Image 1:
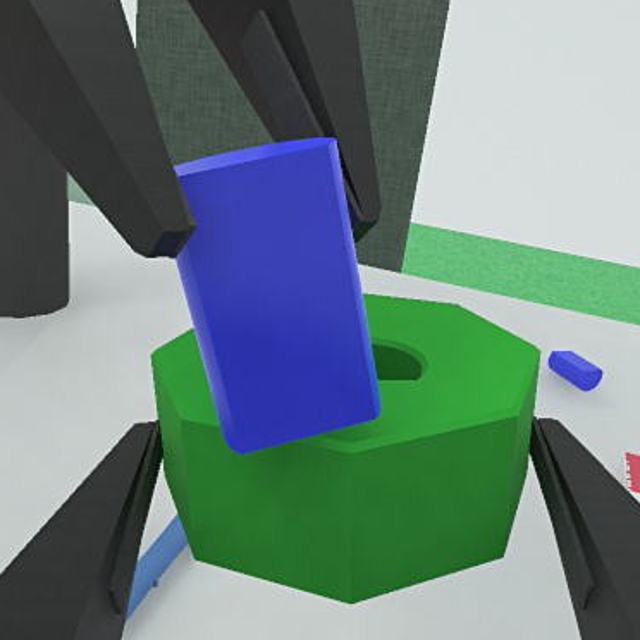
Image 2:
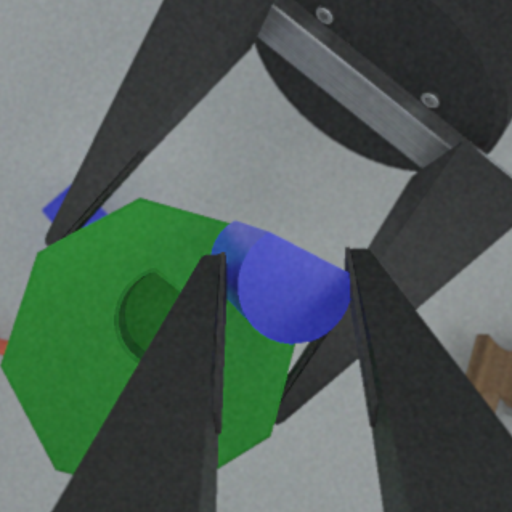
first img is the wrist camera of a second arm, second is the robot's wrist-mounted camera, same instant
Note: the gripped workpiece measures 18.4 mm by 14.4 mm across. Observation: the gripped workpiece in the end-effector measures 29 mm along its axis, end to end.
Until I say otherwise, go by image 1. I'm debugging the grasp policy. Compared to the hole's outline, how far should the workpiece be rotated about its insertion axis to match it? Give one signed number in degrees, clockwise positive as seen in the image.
12°

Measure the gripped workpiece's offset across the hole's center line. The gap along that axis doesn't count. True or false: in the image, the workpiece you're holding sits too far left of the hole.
True

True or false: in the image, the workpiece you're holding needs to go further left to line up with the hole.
False

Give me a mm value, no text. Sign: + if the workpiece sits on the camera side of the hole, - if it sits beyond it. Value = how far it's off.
19.4

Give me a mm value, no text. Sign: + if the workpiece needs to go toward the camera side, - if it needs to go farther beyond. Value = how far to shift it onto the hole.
-19.4

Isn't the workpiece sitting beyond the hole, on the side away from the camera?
No

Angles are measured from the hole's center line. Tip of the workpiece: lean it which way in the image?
Left
